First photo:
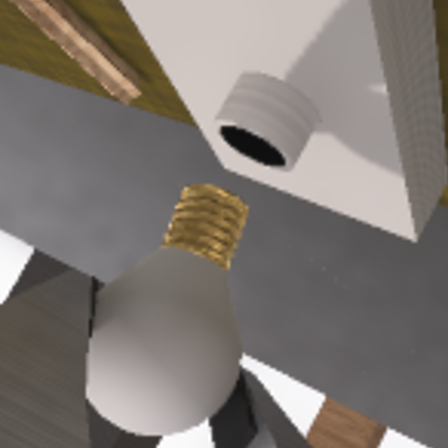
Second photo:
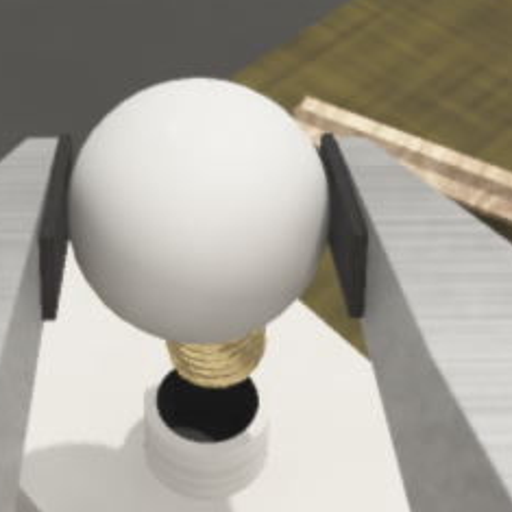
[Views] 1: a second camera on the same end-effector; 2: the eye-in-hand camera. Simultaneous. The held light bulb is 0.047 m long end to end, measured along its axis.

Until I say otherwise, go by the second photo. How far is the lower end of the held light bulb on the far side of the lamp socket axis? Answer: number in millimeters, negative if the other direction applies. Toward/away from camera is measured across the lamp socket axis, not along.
-0.3
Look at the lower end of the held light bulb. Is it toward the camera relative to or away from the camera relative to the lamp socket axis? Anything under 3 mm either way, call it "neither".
neither
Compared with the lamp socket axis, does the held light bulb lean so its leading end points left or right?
Right
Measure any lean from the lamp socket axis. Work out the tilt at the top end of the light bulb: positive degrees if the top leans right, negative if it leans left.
-4.9°
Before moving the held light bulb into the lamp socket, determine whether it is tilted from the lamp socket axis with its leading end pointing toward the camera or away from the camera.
Away
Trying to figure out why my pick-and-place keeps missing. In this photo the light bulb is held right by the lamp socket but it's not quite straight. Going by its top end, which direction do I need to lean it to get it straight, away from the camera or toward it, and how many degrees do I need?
Away from the camera, 10.2°
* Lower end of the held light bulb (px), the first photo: (216, 200)
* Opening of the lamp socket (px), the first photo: (252, 146)
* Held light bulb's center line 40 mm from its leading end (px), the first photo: (142, 391)
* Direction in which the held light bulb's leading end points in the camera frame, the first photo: [0.36, -0.89, 0.27]
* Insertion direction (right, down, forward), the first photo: [0.49, -0.86, 0.12]
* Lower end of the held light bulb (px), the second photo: (216, 343)
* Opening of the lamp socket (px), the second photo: (207, 399)
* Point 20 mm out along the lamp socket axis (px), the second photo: (210, 307)
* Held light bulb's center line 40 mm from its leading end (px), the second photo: (193, 170)
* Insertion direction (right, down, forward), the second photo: [-0.02, 0.76, 0.65]
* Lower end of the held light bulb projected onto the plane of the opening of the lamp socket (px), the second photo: (214, 401)
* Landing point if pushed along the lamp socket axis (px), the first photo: (248, 143)
